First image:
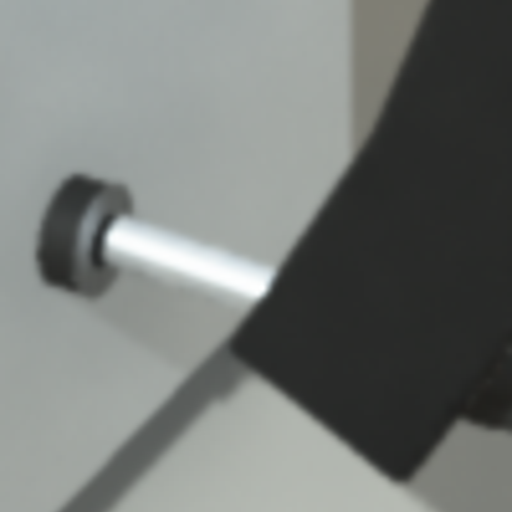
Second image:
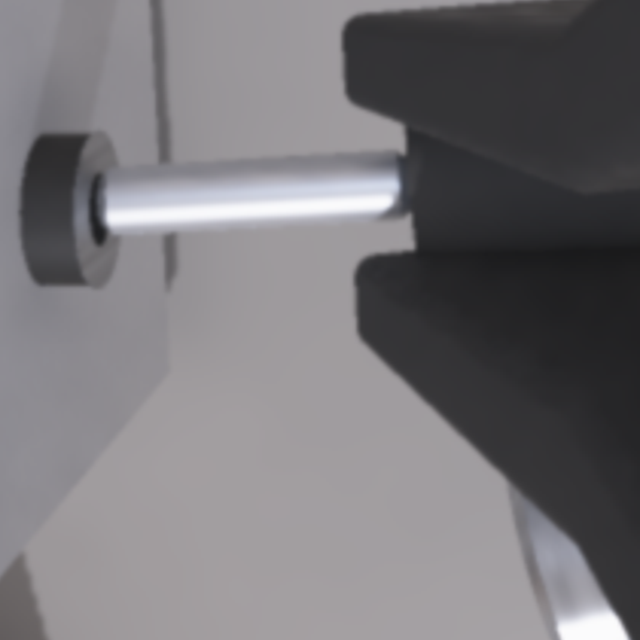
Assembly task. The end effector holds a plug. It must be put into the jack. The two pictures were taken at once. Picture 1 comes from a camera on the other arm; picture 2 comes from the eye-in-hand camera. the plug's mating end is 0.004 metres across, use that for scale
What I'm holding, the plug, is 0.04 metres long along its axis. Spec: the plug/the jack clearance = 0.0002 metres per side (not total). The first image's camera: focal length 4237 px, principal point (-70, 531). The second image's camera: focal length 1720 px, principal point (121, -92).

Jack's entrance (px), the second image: (99, 209)
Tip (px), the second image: (103, 201)
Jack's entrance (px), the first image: (104, 241)
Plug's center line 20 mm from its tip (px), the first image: (343, 320)
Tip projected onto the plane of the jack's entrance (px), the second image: (98, 201)
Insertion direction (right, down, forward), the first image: [-0.85, -0.27, 0.45]
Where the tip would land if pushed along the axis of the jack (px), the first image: (107, 236)
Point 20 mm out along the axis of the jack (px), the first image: (333, 305)
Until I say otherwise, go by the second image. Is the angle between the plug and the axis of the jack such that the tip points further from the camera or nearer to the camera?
Nearer
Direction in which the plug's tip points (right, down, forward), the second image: [-0.98, 0.09, 0.18]
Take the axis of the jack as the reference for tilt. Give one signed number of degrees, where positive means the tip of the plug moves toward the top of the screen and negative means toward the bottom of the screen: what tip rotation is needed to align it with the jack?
4
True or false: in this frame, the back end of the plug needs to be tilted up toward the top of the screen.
False
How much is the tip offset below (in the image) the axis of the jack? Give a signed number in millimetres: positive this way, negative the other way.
-0.5
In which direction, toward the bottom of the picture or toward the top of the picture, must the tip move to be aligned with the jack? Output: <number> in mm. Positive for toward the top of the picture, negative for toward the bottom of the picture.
-0.5
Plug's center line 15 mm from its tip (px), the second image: (357, 186)
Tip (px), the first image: (110, 237)
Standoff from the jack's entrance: 0.3 mm
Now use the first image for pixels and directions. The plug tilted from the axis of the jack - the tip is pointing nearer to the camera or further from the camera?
Nearer
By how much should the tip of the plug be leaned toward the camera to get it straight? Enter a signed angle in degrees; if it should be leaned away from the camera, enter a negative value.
-6°
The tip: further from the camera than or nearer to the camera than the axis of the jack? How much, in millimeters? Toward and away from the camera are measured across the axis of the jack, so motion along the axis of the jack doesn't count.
0.3 mm further
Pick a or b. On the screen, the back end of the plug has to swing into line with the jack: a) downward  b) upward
b
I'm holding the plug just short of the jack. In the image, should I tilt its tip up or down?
Down
